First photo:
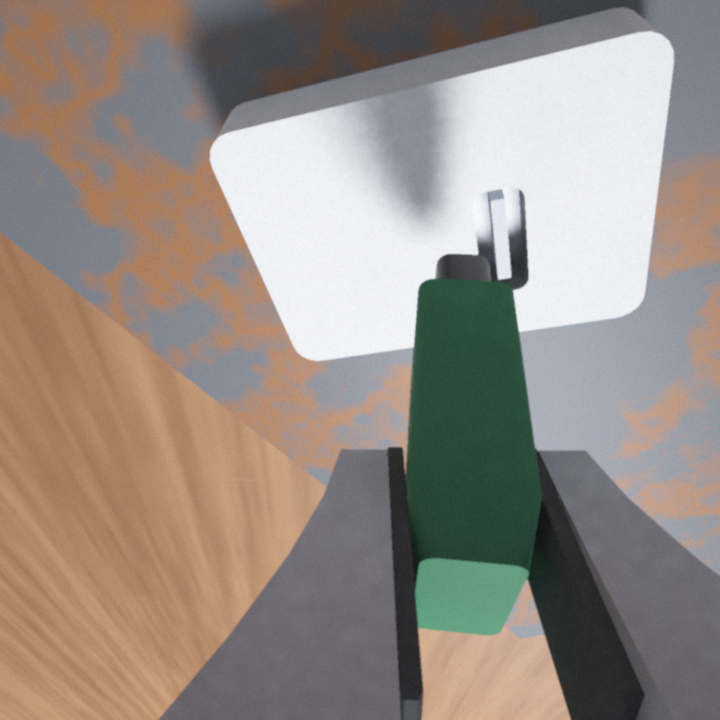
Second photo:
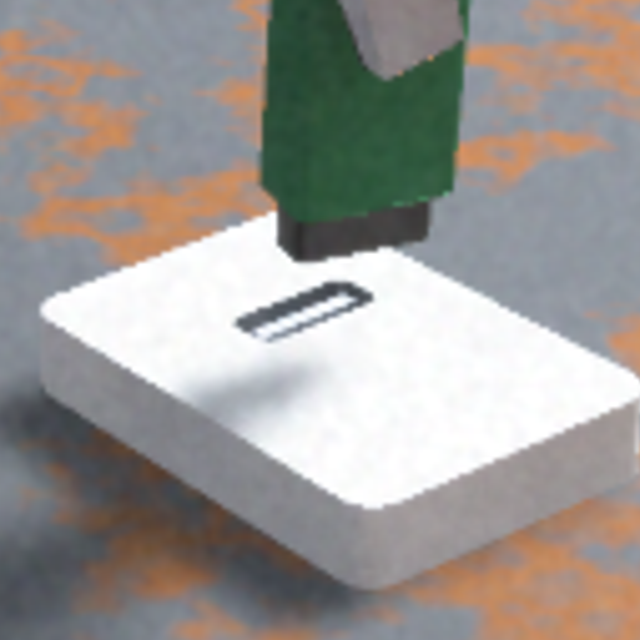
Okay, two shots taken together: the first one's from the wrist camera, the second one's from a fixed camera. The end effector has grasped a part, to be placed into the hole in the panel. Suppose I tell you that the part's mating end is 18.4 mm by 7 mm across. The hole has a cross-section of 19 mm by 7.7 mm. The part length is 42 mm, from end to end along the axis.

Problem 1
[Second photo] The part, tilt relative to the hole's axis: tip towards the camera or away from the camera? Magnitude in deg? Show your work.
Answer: If it were straight, the part would be seen about 62° from end-on
It's seen about 60° from end-on
Its back end leans 62 - 60 = 2° towards the camera, so its tip points away from the camera
So: 2° away
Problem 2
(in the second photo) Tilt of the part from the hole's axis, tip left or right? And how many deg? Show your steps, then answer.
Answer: Tip at (351, 240)
20 mm back along its center line: (362, 96)
If it were straight, that would be at (354, 93)
The difference has a component of 7.5 px right
At about 8.67 px/mm, that's 7.5 / 8.67 = 0.9 mm
Its back end leans asin(0.9 / 20) = 3° that way, so its tip points left
So: 3° left
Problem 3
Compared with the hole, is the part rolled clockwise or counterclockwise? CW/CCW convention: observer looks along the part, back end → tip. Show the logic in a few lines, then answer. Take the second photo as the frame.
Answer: Across its tip, its midline runs from (283, 254) to (419, 226)
Matched to the hole, that would run from (293, 262) to (408, 218)
So it's rolled about 14° clockwise
So: clockwise
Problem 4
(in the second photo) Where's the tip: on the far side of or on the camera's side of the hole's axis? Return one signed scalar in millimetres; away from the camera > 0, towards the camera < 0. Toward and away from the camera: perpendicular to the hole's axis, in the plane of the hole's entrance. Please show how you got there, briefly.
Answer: The second photo: tip at (351, 240), hole at (304, 310)
The first photo: tip at (456, 306), hole at (502, 244)
Let g be the gap along the axis, d the offset away from the second photo's camera, and s the offset to the right in the second photo
s ≈ 5.5 mm
In the second photo it looks 8.7 mm out along the axis: 0.87 g + 0.49 d = 8.7
In the first photo it looks -8.0 mm across the axis (right is positive): 0.66 d - 0.75 s = -8.0
Solving: g = 13.3 mm, d = -5.9 mm
So: -5.9
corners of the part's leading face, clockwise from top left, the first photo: (437, 251), (491, 254), (472, 353), (427, 350)
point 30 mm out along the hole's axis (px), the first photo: (534, 384)
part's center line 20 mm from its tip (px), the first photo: (459, 415)
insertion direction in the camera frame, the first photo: [0.05, -0.70, 0.71]
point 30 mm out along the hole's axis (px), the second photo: (307, 95)
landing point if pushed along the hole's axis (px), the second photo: (350, 334)
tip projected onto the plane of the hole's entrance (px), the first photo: (450, 253)
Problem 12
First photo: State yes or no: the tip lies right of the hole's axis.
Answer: no
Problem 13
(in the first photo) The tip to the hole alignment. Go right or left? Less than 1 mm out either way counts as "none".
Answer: right
